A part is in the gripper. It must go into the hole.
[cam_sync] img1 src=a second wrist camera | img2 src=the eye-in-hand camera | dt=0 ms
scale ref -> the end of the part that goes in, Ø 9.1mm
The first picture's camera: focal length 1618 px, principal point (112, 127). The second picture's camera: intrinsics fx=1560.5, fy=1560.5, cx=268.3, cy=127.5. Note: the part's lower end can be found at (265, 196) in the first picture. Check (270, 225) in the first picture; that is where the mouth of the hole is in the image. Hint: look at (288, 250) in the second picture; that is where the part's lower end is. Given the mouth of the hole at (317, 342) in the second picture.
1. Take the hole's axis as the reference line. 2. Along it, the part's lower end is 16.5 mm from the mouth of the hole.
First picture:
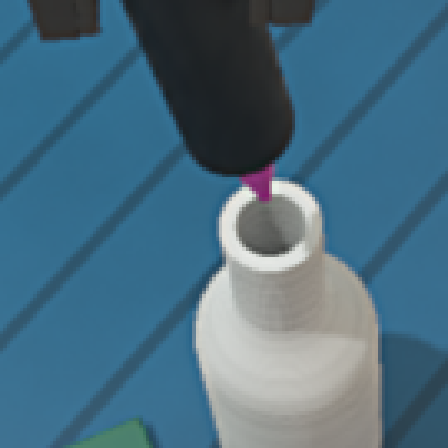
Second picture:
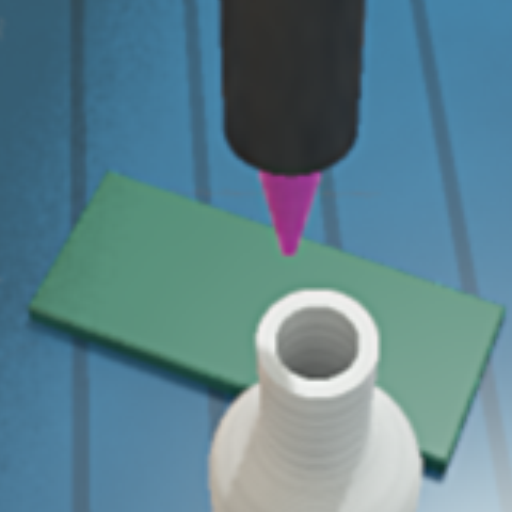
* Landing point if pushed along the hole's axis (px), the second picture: (289, 321)
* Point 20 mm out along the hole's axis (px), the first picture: (260, 155)

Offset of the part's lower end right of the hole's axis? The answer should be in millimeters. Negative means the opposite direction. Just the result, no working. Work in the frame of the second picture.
-3
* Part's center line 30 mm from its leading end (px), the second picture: (291, 66)
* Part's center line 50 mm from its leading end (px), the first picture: (193, 4)
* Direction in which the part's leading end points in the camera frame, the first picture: [0.24, 0.46, 0.86]
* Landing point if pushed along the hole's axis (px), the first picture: (273, 252)

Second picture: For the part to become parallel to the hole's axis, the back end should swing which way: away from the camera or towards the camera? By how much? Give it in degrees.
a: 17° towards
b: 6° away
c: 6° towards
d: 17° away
c

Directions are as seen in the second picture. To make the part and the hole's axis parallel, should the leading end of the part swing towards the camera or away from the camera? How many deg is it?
Away, 6°

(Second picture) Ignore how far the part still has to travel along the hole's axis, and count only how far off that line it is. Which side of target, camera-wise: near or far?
Far.

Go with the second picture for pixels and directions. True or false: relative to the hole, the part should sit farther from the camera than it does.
False
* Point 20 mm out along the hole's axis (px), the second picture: (319, 256)
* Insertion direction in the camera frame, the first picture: [0.15, 0.53, 0.84]

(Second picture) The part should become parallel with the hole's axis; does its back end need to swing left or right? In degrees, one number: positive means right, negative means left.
-1
